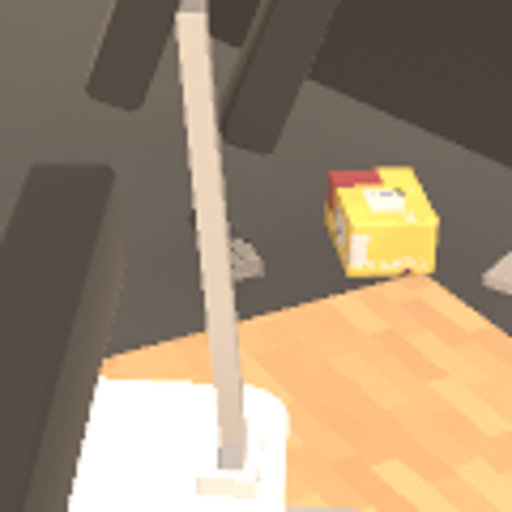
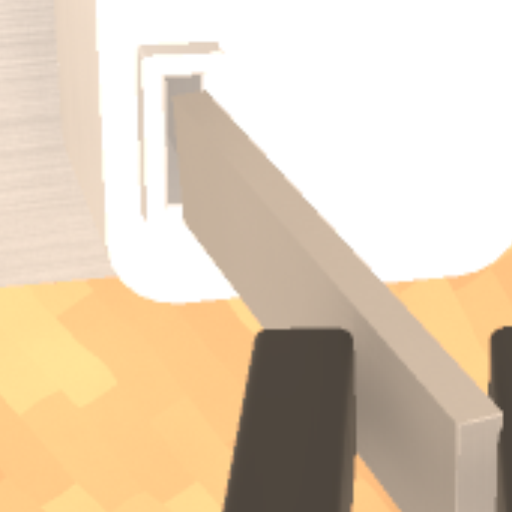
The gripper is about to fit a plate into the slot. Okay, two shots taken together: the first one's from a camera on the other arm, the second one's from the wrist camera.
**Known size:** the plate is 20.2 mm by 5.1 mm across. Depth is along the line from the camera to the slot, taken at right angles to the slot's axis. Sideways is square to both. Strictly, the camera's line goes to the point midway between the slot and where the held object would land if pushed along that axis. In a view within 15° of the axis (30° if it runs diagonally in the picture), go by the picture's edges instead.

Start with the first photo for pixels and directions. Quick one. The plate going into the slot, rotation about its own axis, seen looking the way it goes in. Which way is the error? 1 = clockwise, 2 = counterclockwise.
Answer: 2

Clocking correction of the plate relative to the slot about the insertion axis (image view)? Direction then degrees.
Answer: CW 4 deg

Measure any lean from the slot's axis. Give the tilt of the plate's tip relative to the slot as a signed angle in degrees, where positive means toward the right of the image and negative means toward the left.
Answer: +6°

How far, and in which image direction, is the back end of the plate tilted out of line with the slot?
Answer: 6° to the left

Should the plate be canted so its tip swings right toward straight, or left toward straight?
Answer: Left
